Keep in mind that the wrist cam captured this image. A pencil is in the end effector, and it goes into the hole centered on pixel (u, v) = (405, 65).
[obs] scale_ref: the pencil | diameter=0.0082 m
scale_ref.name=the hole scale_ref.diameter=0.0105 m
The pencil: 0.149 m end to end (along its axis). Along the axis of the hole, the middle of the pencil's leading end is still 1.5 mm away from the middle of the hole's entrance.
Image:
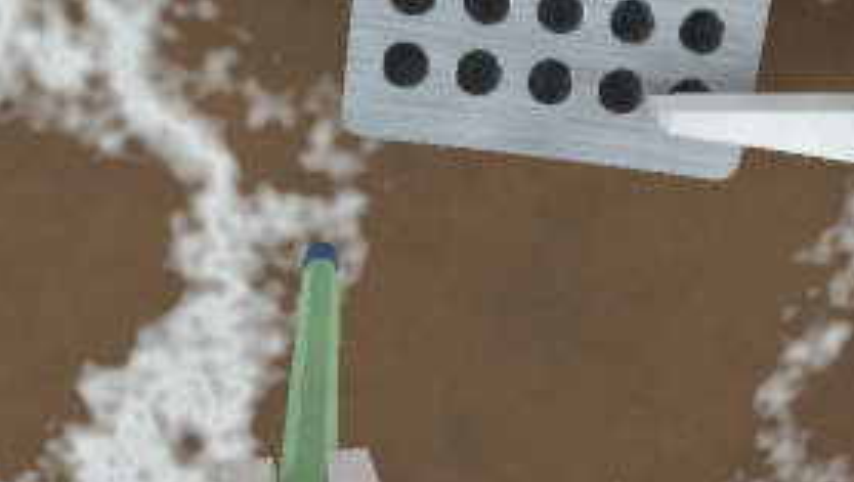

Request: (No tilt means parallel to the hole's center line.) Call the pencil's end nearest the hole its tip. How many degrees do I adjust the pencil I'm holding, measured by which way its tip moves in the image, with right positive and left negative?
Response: 1.6°
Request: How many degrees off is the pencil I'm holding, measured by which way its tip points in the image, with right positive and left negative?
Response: -1.6°
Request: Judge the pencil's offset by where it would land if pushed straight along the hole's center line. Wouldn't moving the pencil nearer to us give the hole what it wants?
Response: Yes
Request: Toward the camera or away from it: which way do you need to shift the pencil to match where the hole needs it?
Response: Toward
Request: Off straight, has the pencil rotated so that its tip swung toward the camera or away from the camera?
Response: Away from the camera
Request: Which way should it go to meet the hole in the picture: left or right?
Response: Right
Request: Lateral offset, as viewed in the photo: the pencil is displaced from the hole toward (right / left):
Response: Left
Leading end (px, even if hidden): (322, 257)
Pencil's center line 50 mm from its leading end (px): (318, 322)
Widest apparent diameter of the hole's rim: 46 px
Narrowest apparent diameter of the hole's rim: 45 px
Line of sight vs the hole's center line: 11.3°
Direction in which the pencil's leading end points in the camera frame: [0.02, -0.35, 0.94]
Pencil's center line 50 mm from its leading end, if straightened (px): (309, 345)
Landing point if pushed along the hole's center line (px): (322, 255)
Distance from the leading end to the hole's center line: 50.0 mm
